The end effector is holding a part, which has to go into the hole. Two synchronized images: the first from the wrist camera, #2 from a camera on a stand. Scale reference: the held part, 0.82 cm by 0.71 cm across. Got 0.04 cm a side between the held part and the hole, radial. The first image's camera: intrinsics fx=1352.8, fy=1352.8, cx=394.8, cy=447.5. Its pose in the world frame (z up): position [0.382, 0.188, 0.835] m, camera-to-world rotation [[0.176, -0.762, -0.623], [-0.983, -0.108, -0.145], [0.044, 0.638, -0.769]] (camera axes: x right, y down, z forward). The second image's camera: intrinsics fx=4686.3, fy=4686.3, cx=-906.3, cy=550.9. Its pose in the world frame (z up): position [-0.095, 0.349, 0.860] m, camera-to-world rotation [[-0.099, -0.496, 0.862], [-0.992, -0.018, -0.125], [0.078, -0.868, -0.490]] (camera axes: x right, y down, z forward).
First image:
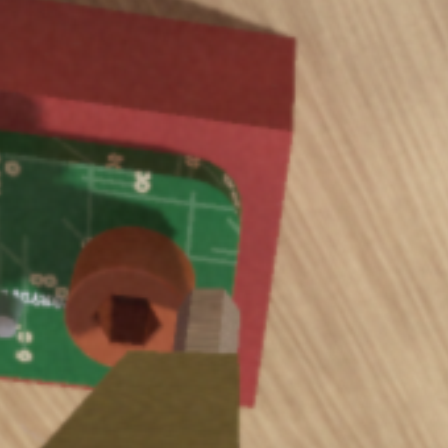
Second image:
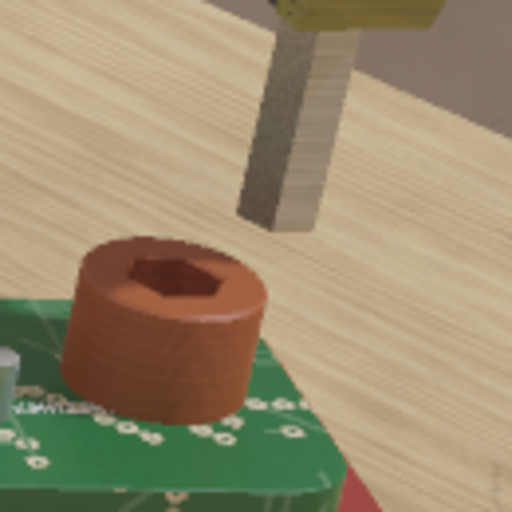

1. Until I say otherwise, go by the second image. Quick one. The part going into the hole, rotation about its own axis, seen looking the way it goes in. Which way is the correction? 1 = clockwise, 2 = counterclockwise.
1
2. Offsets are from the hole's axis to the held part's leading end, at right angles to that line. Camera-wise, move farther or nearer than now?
Nearer
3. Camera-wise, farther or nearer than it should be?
Farther
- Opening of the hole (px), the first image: (127, 321)
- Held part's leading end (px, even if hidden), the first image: (209, 309)
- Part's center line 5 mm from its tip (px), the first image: (207, 330)
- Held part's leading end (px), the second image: (275, 217)
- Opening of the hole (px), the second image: (174, 275)
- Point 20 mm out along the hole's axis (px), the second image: (217, 73)
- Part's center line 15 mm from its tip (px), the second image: (310, 67)
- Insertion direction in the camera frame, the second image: [-0.08, 0.87, 0.49]
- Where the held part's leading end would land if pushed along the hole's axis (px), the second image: (268, 250)
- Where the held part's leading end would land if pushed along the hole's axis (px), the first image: (210, 295)
